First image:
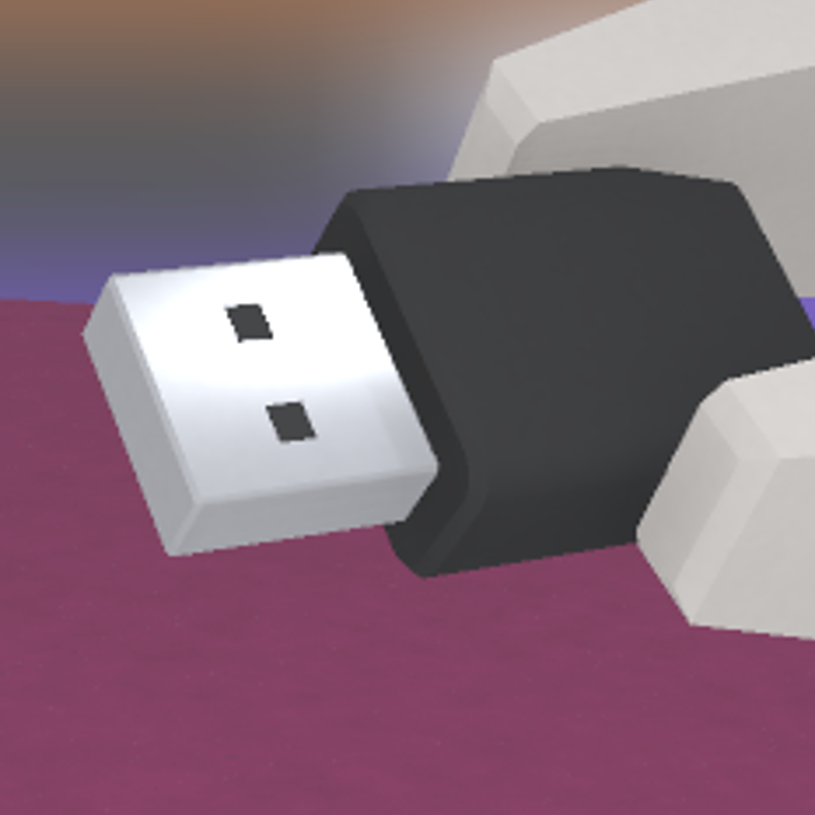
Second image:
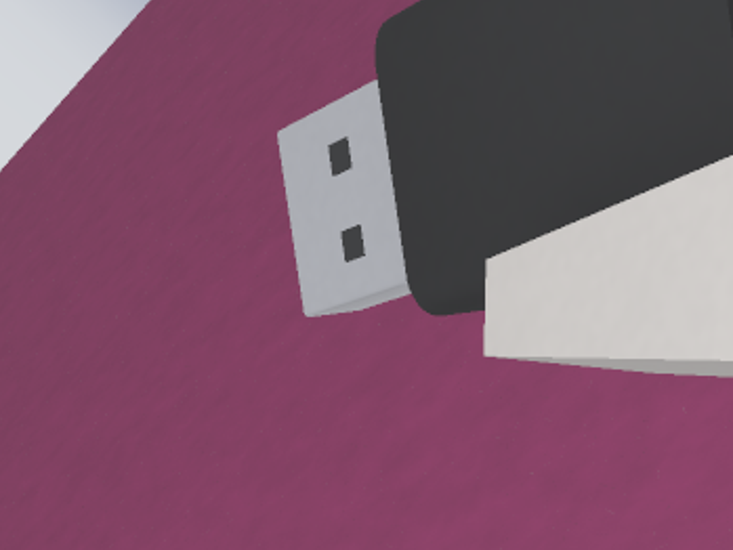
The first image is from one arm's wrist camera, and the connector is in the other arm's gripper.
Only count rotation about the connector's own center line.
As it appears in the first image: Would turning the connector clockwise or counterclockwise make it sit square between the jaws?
counterclockwise
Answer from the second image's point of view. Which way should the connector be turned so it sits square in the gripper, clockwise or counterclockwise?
clockwise
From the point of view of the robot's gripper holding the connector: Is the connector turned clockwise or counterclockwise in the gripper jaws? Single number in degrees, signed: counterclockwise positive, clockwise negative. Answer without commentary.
11.6
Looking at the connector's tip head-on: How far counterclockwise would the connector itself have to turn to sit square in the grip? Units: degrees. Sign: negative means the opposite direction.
11.6
